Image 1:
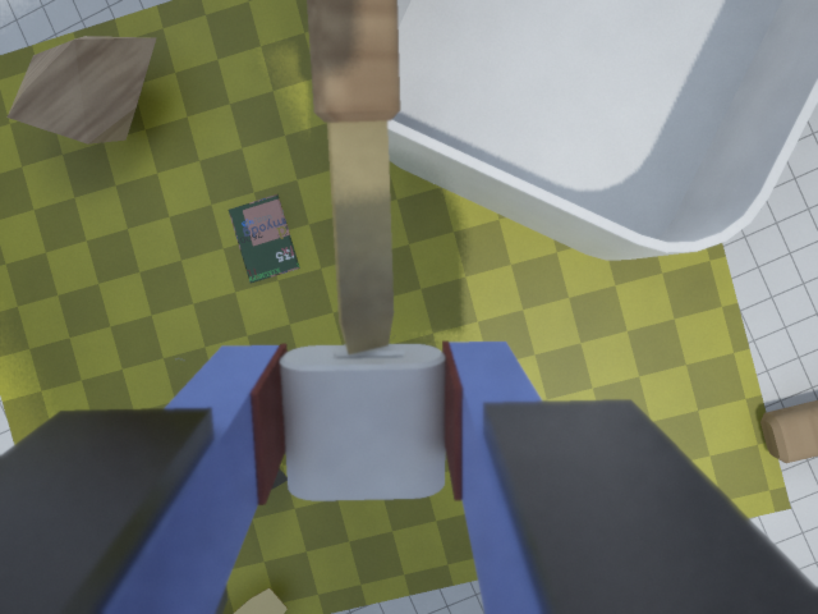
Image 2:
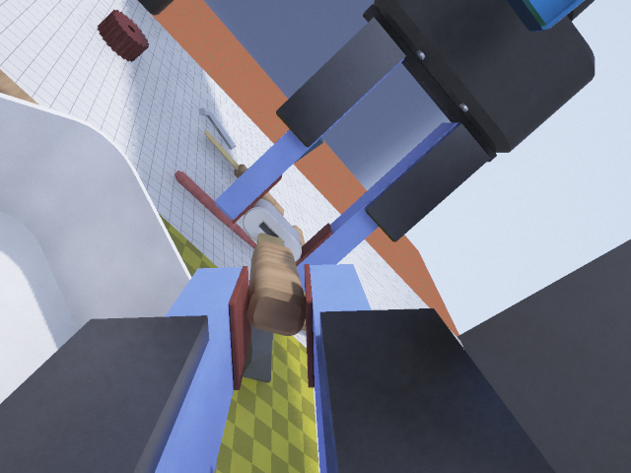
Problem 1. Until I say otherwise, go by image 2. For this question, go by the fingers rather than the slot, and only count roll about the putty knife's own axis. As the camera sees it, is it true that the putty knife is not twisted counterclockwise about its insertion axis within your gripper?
Yes
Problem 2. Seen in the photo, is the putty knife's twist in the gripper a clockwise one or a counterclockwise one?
It's a clockwise twist.
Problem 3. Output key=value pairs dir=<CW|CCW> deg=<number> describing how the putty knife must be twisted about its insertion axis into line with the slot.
dir=CW deg=30
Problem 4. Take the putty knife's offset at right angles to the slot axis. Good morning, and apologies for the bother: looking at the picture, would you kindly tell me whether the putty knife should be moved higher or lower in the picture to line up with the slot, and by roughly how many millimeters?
Higher, by 0.7 mm
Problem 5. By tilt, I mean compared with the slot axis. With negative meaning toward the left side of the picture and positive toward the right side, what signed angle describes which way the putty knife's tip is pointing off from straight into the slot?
-3°
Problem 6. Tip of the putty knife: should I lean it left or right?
Right.
